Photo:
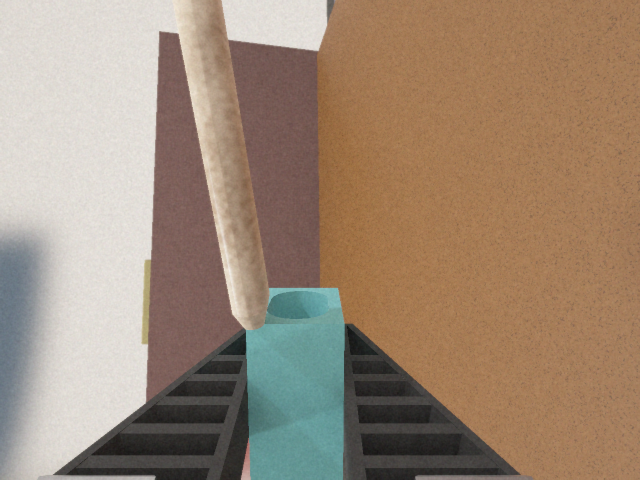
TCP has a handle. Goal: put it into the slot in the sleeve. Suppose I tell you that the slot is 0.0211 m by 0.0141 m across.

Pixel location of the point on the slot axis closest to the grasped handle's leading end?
[298, 300]

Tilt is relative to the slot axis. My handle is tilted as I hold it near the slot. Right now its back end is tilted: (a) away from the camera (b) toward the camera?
b

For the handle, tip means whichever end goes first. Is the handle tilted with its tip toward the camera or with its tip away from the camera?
It's tilted 5° with its tip away from the camera.

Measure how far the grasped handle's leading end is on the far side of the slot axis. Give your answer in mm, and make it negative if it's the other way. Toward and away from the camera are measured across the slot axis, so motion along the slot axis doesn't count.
-12

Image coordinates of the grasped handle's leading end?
[255, 320]

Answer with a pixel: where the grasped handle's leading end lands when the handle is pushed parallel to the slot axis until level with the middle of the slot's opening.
[255, 323]

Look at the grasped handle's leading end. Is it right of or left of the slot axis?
Left

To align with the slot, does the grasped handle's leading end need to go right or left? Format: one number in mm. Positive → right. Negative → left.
10

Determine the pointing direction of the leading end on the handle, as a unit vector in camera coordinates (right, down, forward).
[0.12, 0.97, 0.23]

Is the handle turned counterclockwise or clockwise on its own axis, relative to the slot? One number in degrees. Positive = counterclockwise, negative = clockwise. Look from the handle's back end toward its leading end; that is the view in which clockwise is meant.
4

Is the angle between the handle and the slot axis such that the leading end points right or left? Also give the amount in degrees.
Right, 8°

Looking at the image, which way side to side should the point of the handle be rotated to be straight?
Left

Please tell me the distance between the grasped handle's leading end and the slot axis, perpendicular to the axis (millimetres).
15 mm
